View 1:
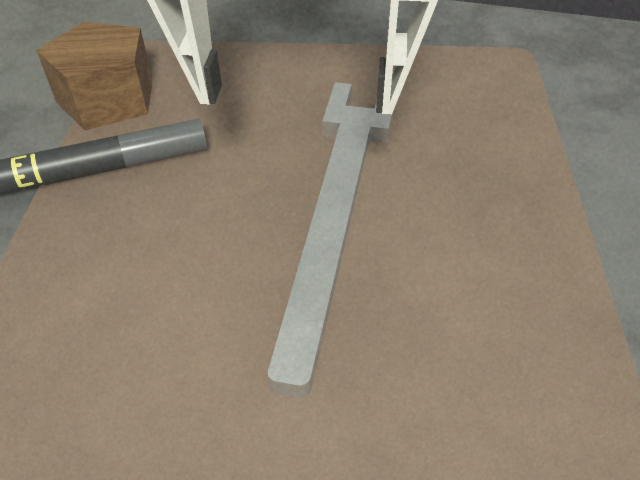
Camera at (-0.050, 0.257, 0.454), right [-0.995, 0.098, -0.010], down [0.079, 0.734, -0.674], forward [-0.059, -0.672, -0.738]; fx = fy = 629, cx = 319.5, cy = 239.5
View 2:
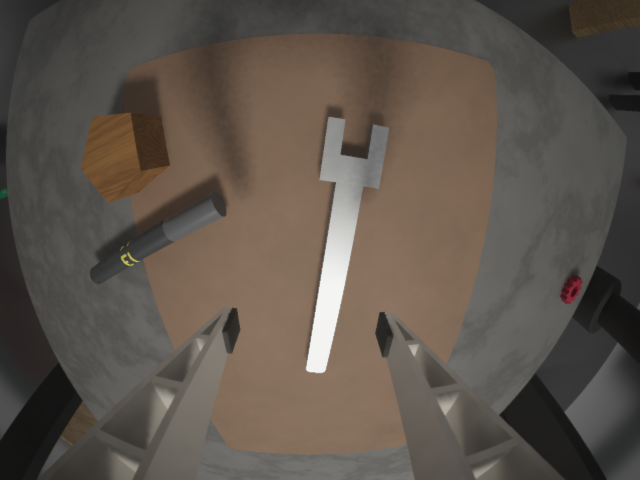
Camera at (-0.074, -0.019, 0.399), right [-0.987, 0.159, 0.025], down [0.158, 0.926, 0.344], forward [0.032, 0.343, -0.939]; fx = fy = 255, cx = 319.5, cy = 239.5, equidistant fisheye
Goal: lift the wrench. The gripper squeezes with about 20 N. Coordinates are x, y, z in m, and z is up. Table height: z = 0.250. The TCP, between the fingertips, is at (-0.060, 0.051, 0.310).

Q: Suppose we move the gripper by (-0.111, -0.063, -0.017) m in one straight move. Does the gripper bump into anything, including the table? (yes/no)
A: no

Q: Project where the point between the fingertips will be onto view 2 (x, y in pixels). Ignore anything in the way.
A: (507, 149)
